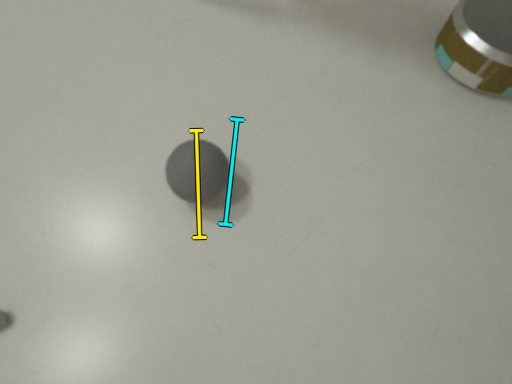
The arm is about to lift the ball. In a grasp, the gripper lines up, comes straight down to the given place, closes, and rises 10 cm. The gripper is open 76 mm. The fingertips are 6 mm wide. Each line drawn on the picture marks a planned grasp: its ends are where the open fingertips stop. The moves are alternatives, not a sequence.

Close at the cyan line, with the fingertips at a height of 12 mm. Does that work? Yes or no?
No

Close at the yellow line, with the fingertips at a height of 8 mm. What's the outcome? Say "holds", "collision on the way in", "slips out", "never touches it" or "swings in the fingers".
holds

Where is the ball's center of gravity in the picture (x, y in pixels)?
(198, 171)
